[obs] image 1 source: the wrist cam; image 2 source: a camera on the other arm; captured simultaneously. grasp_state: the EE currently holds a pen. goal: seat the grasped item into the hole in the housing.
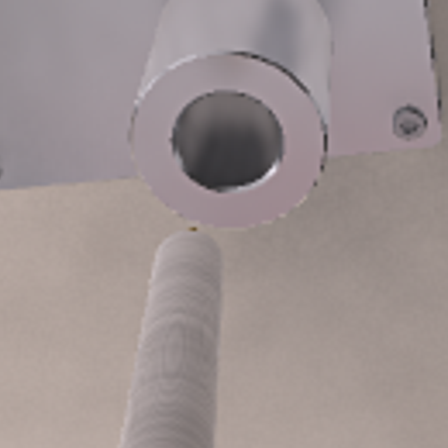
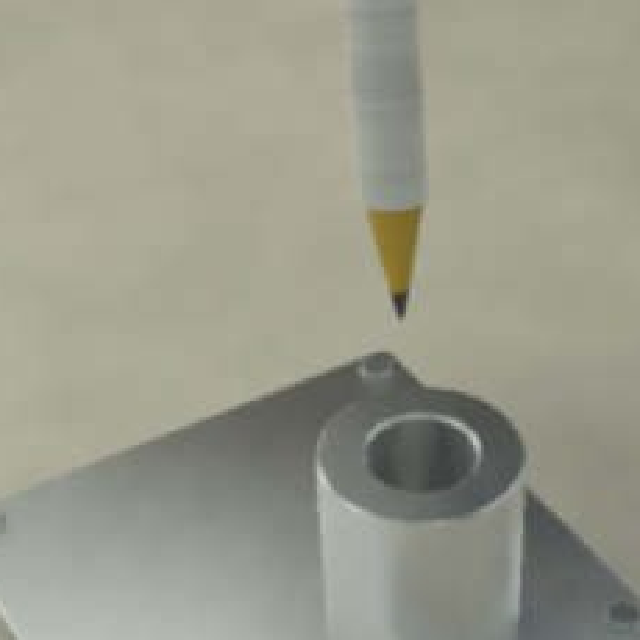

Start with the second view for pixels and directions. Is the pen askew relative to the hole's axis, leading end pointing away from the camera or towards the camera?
towards
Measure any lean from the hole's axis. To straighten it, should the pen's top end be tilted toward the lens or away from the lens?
Toward the lens, 16 degrees.
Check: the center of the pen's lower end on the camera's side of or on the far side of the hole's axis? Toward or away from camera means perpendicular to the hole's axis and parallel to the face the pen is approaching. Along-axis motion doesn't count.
camera's side
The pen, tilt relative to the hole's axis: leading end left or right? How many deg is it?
3° right
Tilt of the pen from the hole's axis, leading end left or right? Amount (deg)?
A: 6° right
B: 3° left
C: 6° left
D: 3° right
D
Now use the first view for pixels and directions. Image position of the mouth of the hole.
[227, 142]
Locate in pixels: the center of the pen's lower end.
[193, 229]
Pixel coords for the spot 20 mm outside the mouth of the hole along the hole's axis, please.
[215, 215]
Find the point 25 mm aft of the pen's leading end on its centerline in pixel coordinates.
[186, 290]
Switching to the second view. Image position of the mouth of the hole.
[421, 451]
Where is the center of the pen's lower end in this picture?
[401, 318]
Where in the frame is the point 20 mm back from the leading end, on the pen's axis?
[391, 161]
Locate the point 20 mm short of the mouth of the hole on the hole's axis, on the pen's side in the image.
[420, 333]
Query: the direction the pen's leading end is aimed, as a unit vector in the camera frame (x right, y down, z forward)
[0.04, 0.87, 0.48]
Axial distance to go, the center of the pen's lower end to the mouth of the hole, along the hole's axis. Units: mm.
23.4 mm
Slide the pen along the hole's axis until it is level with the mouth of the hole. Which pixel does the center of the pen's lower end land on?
[403, 457]
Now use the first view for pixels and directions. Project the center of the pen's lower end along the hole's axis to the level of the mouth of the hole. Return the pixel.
[209, 142]
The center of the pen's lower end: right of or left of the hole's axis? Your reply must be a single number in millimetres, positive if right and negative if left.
-2.6
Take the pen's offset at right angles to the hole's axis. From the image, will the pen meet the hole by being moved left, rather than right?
No
